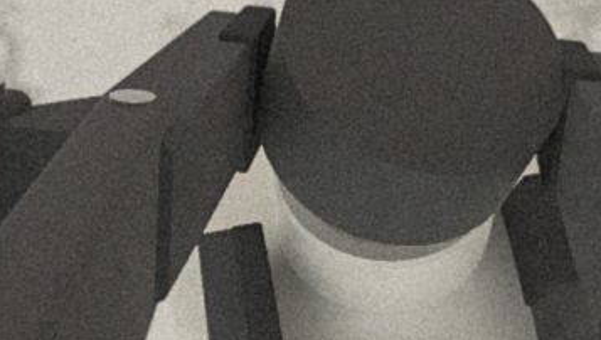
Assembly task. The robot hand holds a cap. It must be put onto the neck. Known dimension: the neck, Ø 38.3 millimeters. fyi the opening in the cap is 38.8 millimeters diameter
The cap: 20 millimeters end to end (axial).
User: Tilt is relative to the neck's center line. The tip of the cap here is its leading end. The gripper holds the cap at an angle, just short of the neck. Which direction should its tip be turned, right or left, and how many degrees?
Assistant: Right, 12 degrees
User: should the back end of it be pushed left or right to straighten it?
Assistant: left
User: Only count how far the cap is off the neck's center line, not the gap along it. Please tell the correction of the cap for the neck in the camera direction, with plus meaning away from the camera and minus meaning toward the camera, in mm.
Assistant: +3.1 mm
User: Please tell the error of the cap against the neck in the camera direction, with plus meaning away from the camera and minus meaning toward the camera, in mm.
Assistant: -3.1 mm
